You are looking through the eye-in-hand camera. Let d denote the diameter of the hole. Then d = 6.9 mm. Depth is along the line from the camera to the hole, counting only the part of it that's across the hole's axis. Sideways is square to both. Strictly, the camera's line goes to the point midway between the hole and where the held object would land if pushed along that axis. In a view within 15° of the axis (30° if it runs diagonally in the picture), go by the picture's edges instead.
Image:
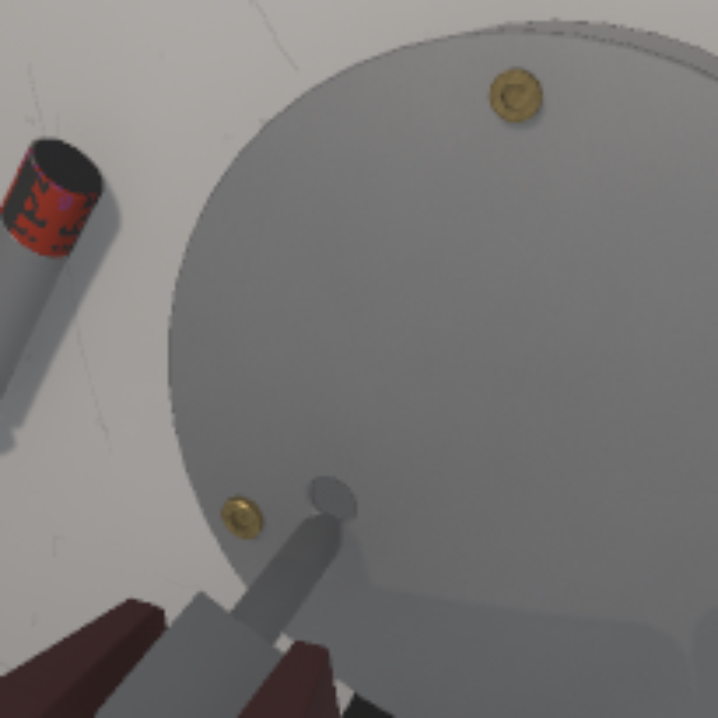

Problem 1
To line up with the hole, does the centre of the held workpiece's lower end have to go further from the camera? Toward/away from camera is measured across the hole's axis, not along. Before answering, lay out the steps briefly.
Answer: Leading end at (329, 524), hole at (331, 501)
Gap along the axis ≈ 1.4 mm
Pushed straight in, it lands at (333, 519)
Its miss has a component of 12.6 px further from the camera
Scale that way ≈ 5.43 px/mm
Offset = 12.6 / 5.43 = 2.3 mm
Answer: no
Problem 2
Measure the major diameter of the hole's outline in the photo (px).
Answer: 51 px
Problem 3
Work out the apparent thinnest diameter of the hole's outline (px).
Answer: 38 px
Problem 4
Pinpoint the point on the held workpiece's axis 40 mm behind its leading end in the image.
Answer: (204, 694)
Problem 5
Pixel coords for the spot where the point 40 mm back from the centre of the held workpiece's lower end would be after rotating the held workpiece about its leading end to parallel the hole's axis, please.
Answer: (206, 691)
